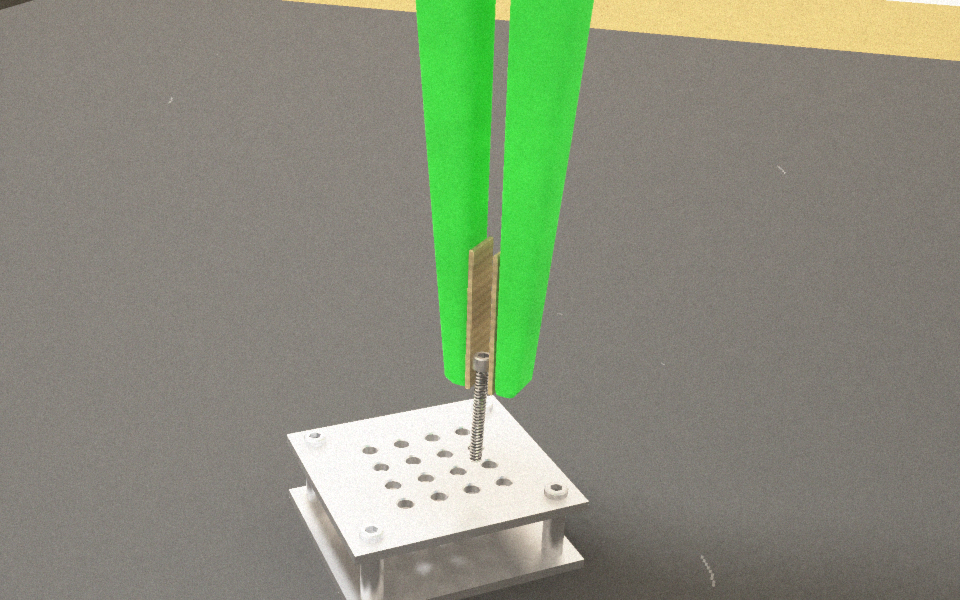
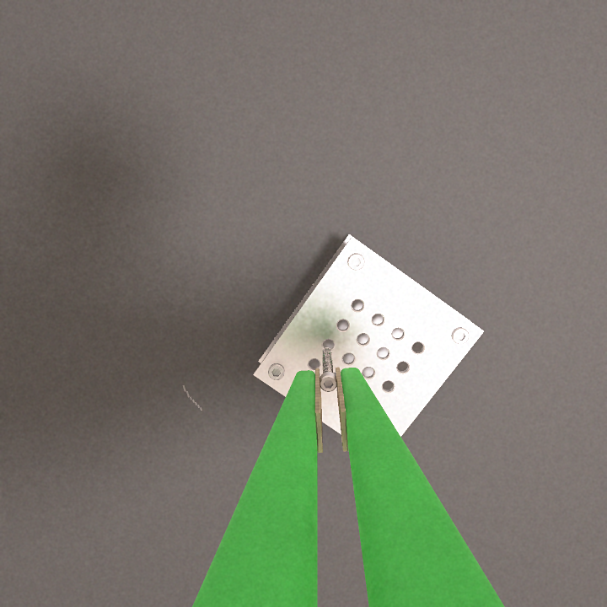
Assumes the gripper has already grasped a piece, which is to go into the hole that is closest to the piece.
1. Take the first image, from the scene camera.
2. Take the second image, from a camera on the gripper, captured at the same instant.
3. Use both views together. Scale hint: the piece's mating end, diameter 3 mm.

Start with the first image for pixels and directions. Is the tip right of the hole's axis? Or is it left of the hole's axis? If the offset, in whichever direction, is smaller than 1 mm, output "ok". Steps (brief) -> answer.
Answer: Tip at (475, 459), hole at (471, 488)
Gap along the axis ≈ 7.9 mm
Pushed straight in, it lands at (474, 489)
Its miss has a component of 2.3 px right
Scale that way ≈ 4.42 px/mm
Offset = 2.3 / 4.42 = 0.5 mm
Answer: ok
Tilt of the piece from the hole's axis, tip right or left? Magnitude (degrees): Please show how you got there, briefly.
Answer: Tip at (475, 459)
20 mm back along its center line: (481, 378)
If it were straight, that would be at (477, 380)
The difference has a component of 3.8 px right
At about 4.61 px/mm, that's 3.8 / 4.61 = 0.8 mm
Its back end leans asin(0.8 / 20) = 2° that way, so its tip points left
Answer: left, 2°
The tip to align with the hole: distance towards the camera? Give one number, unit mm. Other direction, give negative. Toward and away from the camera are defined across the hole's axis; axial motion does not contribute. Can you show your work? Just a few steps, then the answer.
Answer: The first image: tip at (475, 459), hole at (471, 488)
The second image: tip at (327, 351), hole at (328, 345)
Let g be the gap along the axis, d the offset away from the first image's camera, and s the offset to the right in the first image
s ≈ 0.5 mm
In the first image it looks 6.4 mm out along the axis: 0.83 g + 0.55 d = 6.4
In the second image it looks 1.9 mm out along the axis: 0.25 g + 0.88 d + 0.41 s = 1.9
Solving: g = 7.9 mm, d = -0.3 mm
Answer: -0.3
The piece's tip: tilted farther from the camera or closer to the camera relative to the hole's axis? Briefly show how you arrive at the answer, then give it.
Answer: If it were straight, the piece would be seen about 58° from end-on
It's seen about 61° from end-on
Its back end leans 61 - 58 = 3° farther from the camera, so its tip points closer to the camera
Answer: closer
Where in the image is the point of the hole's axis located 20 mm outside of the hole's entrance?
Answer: (474, 411)
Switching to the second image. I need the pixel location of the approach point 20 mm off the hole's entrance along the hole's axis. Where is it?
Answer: (330, 362)
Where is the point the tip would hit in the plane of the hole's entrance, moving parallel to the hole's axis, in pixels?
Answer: (326, 345)
